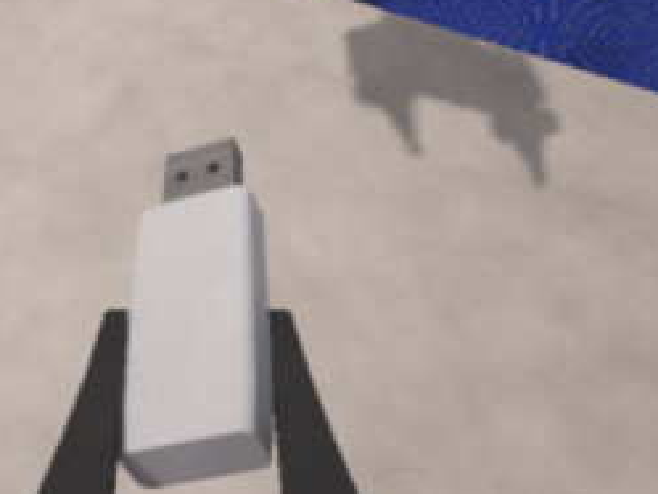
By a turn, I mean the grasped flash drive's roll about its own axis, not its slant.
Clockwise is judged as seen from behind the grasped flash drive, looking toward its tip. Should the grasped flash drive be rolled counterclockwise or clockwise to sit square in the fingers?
Clockwise
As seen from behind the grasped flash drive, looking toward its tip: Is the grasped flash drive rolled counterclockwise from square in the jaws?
Yes
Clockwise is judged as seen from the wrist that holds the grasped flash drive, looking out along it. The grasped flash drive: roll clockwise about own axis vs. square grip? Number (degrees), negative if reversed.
-23
